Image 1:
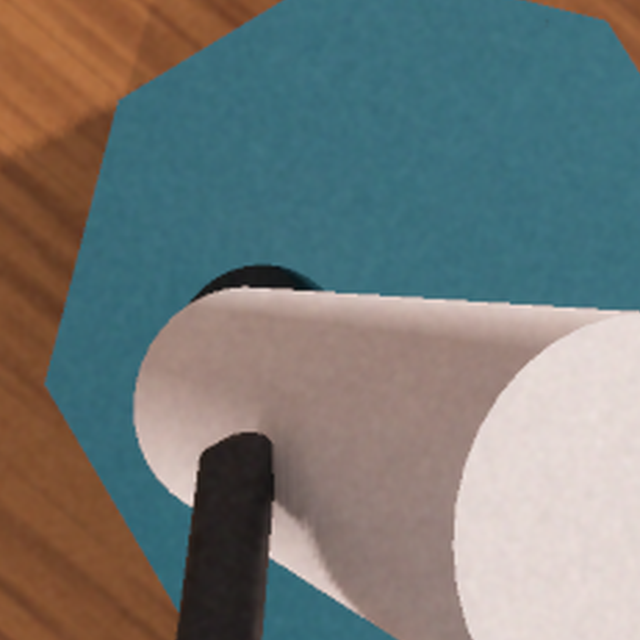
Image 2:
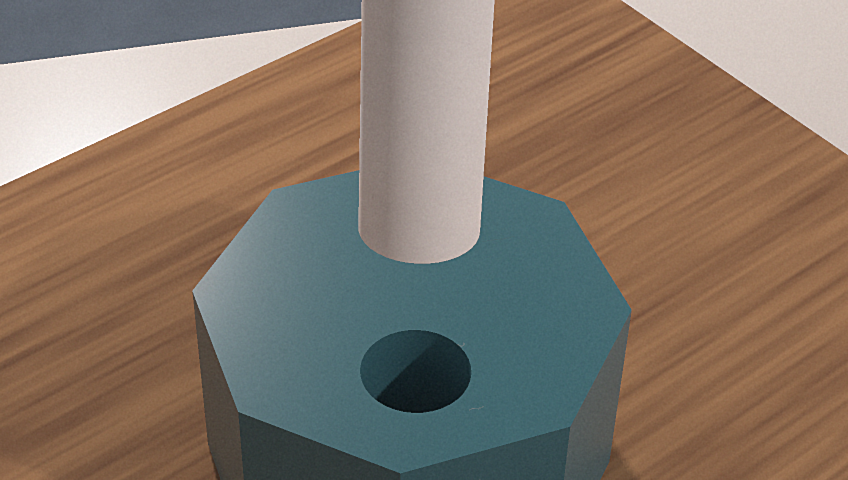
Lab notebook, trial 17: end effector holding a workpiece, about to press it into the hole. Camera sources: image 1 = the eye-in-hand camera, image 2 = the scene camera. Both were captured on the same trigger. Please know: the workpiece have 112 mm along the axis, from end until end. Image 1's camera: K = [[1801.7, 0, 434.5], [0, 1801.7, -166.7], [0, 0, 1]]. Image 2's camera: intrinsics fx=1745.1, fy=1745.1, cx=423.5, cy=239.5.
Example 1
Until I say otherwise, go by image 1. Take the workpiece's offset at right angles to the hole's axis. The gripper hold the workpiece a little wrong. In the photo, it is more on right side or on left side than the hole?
Left side

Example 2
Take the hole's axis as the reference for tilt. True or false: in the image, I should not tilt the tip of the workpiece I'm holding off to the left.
True

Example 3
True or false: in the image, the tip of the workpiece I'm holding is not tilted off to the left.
False

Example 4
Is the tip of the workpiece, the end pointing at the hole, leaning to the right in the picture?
No

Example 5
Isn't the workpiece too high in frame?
No

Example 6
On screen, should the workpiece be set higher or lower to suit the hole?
higher

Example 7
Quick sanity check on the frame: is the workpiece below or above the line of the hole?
Below
